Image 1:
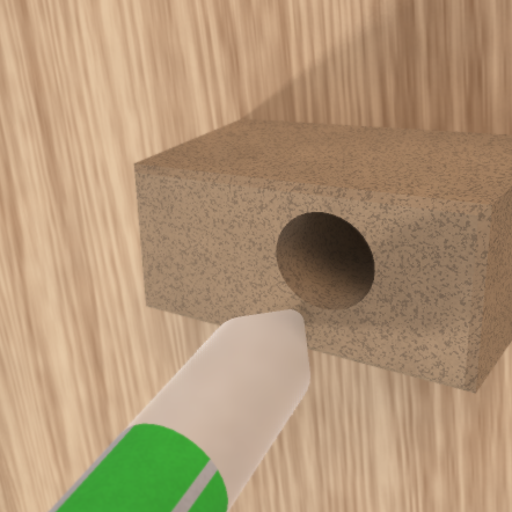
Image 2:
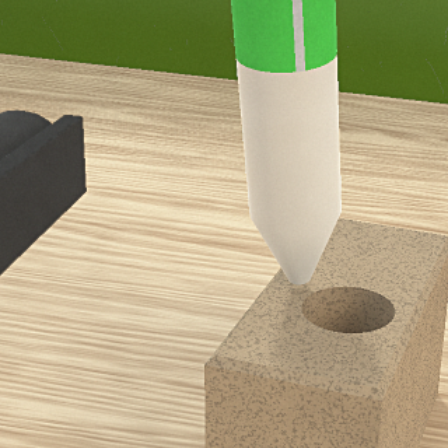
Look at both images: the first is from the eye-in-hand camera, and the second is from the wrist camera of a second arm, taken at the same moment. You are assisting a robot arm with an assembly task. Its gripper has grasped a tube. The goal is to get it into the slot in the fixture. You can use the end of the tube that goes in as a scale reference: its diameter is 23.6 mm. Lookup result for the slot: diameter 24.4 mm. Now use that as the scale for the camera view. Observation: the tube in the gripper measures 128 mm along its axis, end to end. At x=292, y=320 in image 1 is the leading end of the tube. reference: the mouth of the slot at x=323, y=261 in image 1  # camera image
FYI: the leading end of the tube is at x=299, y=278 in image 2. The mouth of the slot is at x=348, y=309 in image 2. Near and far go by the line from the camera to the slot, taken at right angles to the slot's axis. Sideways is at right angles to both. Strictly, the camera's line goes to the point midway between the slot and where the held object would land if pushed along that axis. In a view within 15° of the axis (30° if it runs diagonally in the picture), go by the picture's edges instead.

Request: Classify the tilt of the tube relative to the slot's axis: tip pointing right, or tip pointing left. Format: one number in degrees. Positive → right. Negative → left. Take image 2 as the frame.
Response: 4

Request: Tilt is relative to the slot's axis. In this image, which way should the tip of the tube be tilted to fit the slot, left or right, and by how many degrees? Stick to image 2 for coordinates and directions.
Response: Left, 4 degrees

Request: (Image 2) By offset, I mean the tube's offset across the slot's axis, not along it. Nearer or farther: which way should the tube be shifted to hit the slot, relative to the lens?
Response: Nearer

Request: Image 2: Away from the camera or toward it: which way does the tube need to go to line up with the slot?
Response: toward

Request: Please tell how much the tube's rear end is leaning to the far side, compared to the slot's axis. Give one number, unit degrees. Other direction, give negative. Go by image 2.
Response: -6

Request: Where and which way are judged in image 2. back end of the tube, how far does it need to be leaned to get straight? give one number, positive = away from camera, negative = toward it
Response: +6°
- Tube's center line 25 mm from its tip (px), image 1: x=251, y=372
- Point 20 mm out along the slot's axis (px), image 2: x=352, y=239
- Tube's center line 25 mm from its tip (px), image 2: x=294, y=197
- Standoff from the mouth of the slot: 2.6 mm
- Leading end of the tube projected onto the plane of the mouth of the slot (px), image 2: x=299, y=286
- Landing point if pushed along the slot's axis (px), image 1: x=297, y=316

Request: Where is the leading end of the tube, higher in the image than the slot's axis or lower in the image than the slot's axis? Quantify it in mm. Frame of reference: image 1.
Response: 6.1 mm lower

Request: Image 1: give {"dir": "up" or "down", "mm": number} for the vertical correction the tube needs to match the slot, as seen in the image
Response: {"dir": "up", "mm": 6.1}

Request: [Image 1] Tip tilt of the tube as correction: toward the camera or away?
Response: As correction, the tip should be tilted 3° toward the camera.

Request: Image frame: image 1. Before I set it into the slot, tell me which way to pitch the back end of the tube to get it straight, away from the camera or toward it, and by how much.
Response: Away from the camera by 3°

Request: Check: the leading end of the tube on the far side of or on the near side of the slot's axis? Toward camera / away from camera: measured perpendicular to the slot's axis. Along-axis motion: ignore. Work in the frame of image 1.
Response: Far side
